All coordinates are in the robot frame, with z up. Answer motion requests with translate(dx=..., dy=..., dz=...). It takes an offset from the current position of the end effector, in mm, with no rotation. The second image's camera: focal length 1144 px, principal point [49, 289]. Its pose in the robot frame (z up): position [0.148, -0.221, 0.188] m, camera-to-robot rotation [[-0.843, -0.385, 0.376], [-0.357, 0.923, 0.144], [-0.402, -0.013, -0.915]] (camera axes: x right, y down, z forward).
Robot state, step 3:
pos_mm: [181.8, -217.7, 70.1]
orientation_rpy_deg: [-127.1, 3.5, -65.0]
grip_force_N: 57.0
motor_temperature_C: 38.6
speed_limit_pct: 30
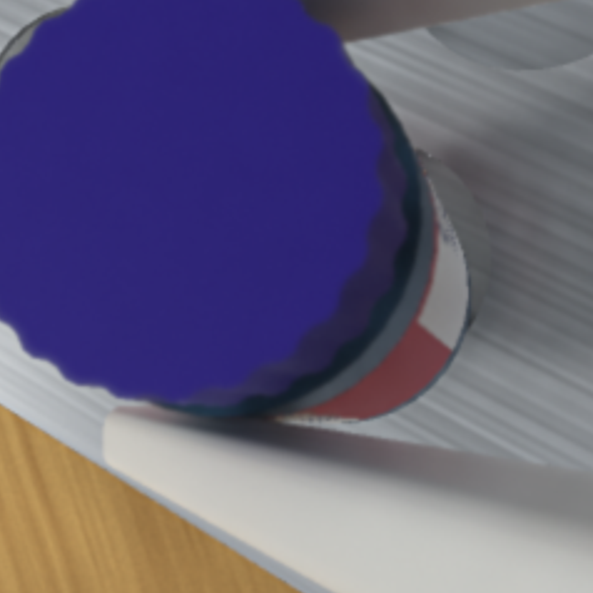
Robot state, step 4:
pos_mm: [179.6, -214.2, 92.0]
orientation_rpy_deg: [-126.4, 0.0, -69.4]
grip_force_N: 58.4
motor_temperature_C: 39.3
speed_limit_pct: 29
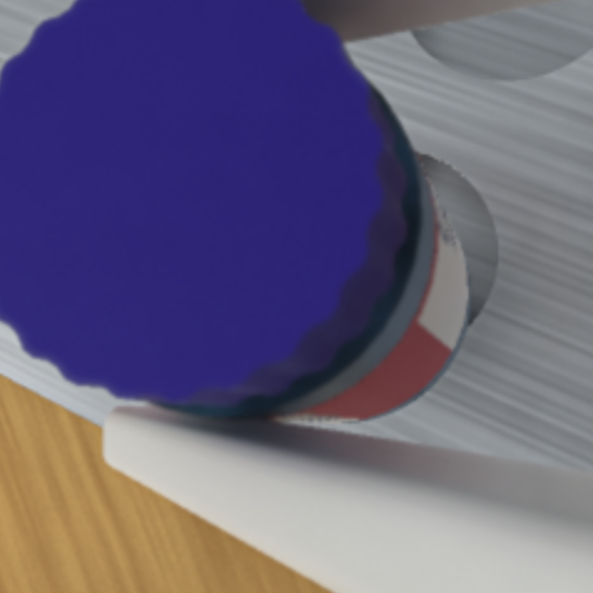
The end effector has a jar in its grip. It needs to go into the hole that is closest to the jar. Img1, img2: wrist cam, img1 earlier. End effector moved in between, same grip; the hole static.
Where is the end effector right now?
[179.6, -214.2, 92.0]
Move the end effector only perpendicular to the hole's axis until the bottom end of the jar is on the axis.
translate(dx=2.2, dy=-6.1, dz=0.0)
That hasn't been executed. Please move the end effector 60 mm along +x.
translate(dx=60.0, dy=0.0, dz=0.0)
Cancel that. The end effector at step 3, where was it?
[181.8, -217.7, 70.1]
